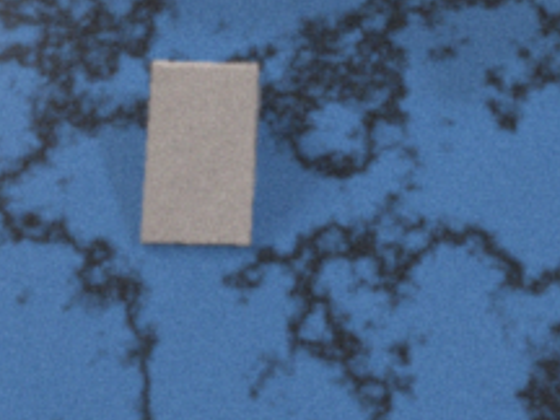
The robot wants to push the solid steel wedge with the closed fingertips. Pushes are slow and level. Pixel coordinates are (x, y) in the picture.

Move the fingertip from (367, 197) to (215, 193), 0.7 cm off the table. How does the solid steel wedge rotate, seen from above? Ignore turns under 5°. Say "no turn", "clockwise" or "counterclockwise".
clockwise

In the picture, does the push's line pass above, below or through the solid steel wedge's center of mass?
Below it

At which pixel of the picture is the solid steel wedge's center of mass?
(203, 137)

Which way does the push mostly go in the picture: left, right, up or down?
left
